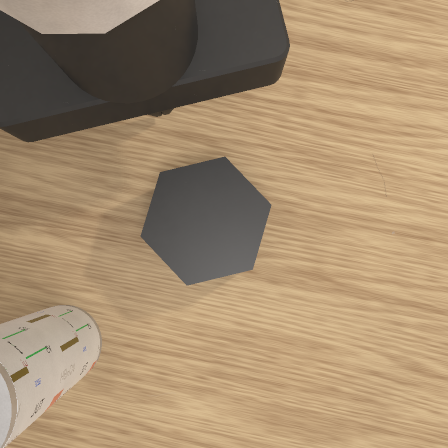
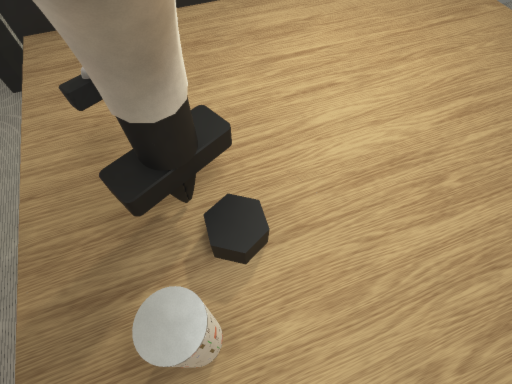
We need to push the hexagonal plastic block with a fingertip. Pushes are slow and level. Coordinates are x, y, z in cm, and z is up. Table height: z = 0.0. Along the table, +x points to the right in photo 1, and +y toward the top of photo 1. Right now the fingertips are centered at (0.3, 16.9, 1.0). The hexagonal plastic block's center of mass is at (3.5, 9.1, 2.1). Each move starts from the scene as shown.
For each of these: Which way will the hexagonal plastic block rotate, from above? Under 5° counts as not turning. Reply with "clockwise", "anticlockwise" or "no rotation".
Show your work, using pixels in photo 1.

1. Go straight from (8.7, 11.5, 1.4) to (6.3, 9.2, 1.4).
Center of mass: (207, 222)
Path: (284, 187) to (248, 221)
Looking along the push, its line passes 1.8 cm left of the center of mass.
Pushing on the left turns it clockwise.
Answer: clockwise

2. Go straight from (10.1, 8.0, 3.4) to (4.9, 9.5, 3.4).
Center of mass: (207, 222)
Path: (310, 238) to (228, 214)
Looking along the push, its line passes 0.8 cm right of the center of mass.
Pushing on the right turns it counterclockwise.
Answer: anticlockwise
